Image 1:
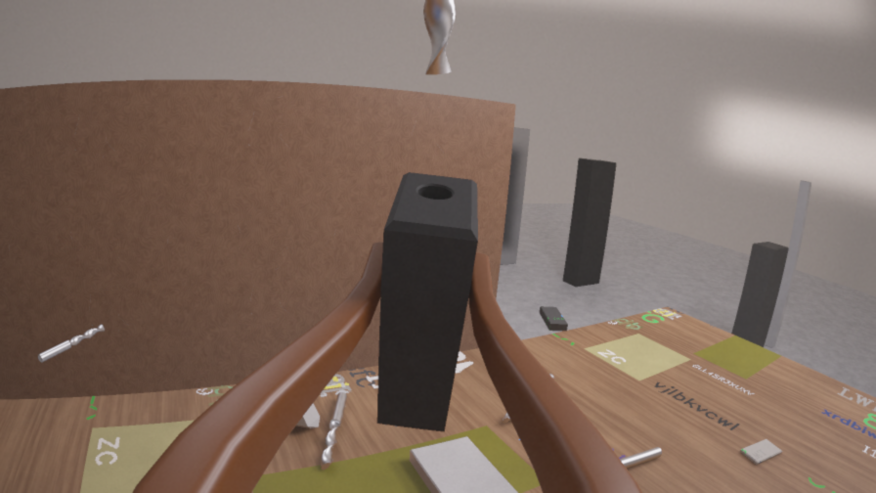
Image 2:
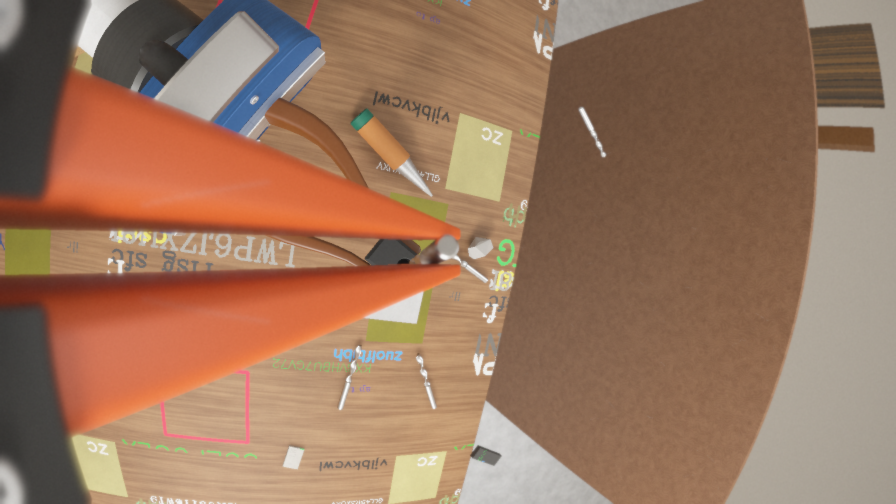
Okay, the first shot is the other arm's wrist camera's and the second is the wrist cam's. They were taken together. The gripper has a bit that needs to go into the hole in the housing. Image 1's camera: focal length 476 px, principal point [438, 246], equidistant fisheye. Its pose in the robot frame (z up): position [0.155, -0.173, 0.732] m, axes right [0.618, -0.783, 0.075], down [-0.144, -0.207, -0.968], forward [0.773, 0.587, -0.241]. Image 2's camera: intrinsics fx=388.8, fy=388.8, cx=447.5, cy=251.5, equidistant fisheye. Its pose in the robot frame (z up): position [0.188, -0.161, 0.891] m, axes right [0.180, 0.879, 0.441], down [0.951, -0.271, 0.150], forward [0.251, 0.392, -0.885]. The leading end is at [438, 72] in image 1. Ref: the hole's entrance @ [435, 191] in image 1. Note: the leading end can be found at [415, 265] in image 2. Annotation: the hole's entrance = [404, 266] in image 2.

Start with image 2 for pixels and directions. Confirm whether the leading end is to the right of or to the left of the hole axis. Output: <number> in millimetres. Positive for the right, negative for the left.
2
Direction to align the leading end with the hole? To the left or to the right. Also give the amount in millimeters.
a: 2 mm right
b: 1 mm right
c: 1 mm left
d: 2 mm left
d
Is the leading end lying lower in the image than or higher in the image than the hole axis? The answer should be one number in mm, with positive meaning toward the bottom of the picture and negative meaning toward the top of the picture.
-1
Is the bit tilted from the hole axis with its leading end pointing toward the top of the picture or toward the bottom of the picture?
down
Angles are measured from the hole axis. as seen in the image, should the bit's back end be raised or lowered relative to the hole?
it should be lowered.
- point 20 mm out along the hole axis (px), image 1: [444, 103]
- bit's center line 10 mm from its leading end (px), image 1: [439, 24]
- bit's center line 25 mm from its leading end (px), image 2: [423, 260]
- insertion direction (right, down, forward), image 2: [-0.21, 0.00, 0.98]
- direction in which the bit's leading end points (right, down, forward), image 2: [-0.20, 0.11, 0.97]
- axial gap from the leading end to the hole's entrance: 26 mm
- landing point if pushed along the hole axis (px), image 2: [408, 263]
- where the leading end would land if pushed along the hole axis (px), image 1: [426, 189]
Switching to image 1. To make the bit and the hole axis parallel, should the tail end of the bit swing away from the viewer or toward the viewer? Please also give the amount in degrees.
4° away
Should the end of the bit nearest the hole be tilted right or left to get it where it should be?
left
